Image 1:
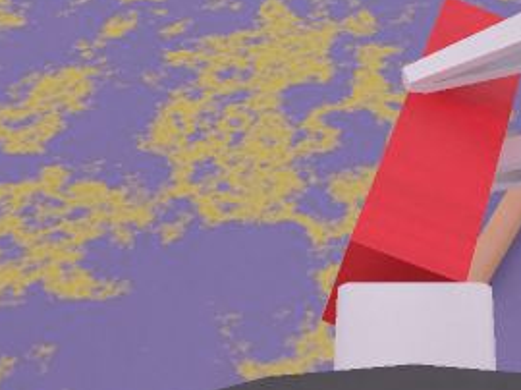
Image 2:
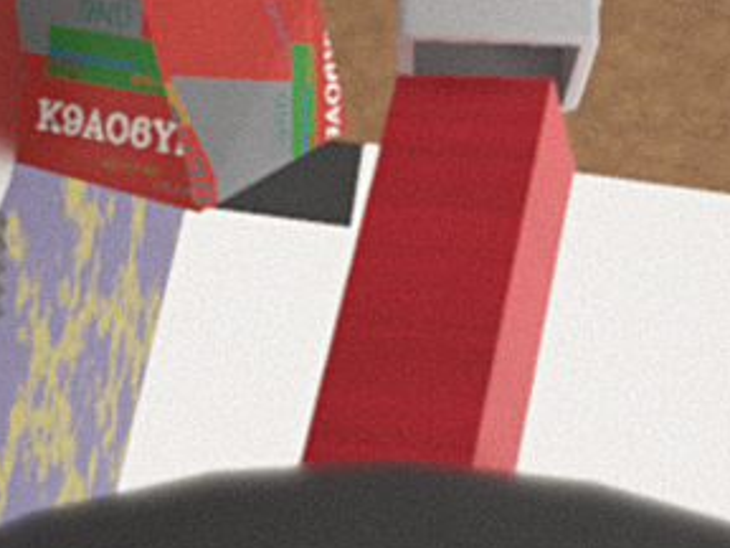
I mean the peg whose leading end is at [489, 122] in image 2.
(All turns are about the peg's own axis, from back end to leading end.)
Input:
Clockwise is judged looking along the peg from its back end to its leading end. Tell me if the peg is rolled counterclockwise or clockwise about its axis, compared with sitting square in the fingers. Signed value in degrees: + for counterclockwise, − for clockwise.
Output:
15

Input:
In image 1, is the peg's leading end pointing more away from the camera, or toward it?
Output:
Toward
